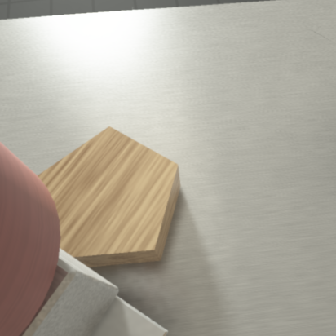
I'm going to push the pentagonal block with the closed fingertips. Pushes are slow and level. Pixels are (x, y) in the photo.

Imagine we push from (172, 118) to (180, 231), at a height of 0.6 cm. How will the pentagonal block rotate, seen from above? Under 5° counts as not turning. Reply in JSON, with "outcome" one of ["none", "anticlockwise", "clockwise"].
{"outcome": "clockwise"}
